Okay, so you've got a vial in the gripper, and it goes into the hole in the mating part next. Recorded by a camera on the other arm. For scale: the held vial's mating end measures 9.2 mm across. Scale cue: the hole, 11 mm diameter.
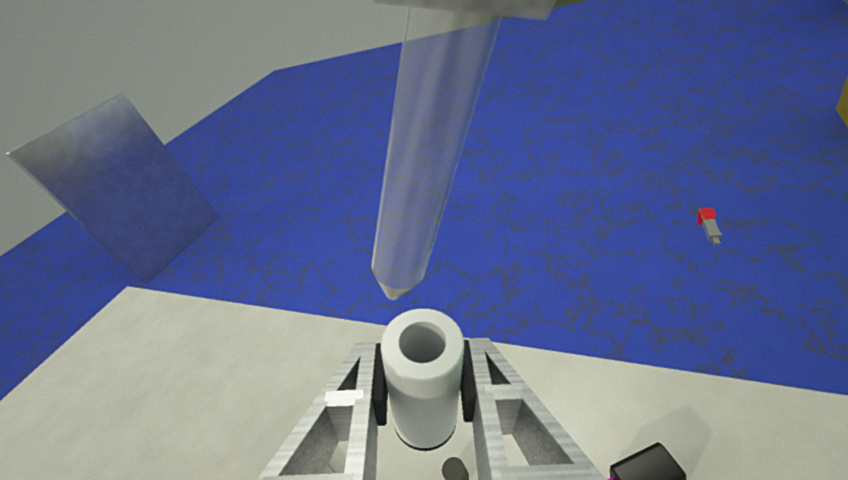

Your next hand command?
Swing the vial's rear end 11 degrees left and 4 degrees to the far side, pivoting on its leading end. Move the vial 5.4 mm right and 2.9 mm to the far side. Then slide it straight in.

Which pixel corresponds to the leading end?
[392, 294]

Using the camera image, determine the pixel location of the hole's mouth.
[422, 341]

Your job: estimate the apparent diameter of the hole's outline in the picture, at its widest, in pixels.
48

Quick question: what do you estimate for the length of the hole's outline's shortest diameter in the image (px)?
42

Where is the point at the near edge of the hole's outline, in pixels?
[424, 363]

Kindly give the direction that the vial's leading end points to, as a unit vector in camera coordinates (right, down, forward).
[-0.18, 0.67, 0.72]

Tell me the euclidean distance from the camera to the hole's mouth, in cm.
9.5 cm

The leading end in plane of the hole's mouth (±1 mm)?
No

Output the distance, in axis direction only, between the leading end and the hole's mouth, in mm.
21.4

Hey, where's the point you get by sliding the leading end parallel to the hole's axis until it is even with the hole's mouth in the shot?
[399, 354]

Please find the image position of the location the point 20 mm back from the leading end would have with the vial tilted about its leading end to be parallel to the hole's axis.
[383, 212]
